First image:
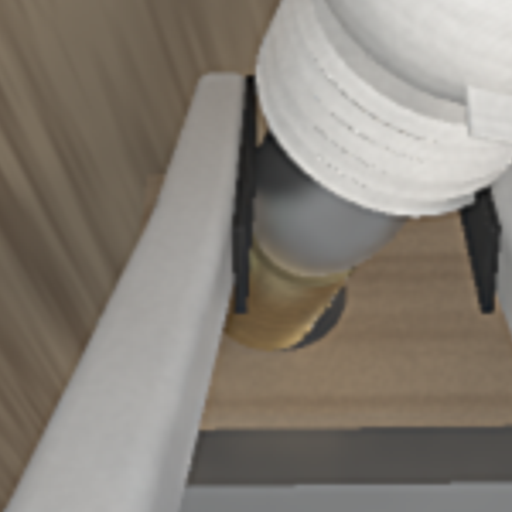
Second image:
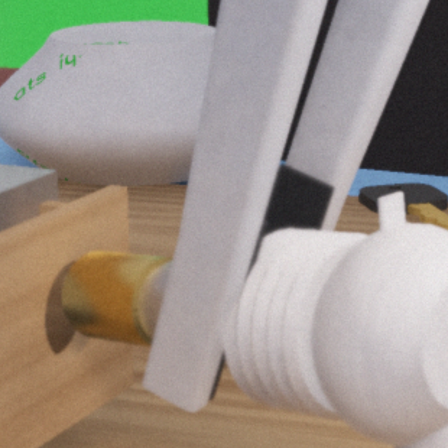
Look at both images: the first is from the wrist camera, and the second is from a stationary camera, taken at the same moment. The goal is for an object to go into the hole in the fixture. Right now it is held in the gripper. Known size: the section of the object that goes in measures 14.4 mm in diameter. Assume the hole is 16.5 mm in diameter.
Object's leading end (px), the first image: [260, 297]
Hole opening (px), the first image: [281, 294]
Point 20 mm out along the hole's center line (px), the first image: [275, 192]
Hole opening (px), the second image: [72, 310]
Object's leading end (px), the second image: [94, 294]
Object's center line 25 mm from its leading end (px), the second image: [197, 307]
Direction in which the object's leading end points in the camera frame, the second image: [-0.64, -0.13, 0.76]
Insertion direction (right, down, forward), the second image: [-0.86, -0.16, 0.48]
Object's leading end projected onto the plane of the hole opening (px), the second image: [79, 291]
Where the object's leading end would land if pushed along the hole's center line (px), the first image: [261, 311]

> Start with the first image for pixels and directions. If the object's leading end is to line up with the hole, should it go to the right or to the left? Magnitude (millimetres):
Right, 2.7 mm

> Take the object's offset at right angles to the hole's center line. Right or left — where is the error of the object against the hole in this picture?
Left

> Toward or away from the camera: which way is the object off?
Toward the camera

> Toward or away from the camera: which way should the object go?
Away from the camera

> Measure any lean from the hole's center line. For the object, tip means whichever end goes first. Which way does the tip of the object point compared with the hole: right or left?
Left

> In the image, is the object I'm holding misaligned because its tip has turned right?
No

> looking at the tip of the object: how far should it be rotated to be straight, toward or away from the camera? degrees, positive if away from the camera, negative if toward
-9.8°

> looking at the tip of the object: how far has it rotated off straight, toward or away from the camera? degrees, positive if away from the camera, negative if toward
+9.8°
